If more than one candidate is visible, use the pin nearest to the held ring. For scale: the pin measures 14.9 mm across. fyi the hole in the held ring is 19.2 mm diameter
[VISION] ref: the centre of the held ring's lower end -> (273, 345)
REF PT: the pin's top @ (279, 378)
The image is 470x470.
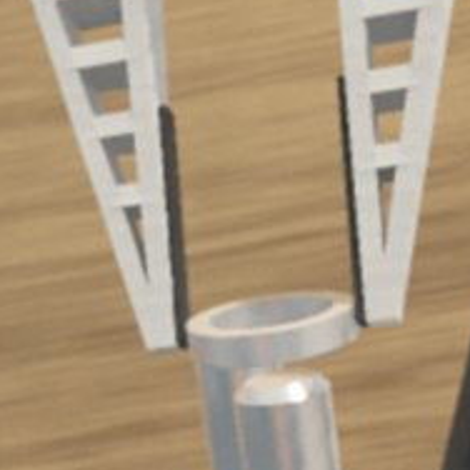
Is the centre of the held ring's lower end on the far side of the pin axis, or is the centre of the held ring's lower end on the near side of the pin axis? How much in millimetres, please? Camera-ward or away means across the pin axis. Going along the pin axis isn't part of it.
1.4 mm to the near side
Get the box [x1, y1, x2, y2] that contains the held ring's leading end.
[190, 322, 358, 369]
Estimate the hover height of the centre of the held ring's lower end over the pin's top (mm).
5.6
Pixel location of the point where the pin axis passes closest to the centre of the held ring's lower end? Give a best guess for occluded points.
(274, 342)
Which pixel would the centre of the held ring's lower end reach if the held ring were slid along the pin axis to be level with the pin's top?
(278, 380)
